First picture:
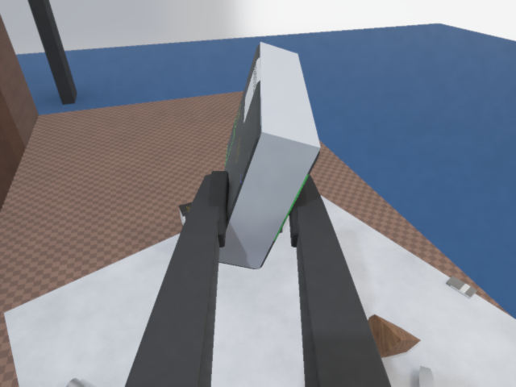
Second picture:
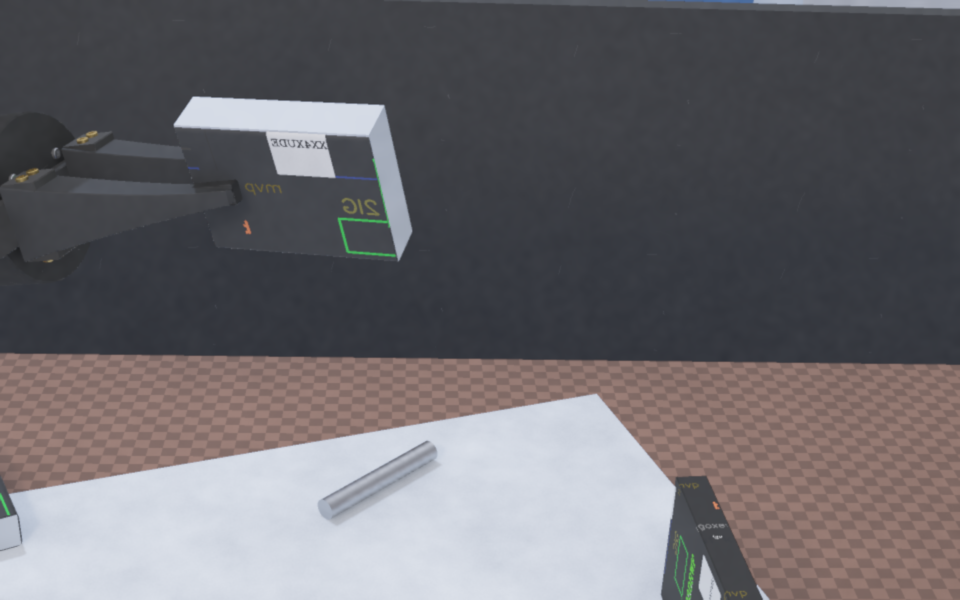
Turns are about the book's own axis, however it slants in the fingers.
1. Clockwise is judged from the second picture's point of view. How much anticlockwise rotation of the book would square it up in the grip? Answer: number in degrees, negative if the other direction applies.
-17

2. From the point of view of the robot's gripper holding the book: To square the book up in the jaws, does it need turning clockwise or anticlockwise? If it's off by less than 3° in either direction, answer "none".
anticlockwise

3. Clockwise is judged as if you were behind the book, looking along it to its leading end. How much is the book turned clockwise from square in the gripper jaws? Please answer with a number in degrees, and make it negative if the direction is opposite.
17

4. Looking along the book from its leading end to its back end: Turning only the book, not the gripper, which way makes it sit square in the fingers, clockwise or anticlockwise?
clockwise

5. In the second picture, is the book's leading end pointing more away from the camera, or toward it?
toward
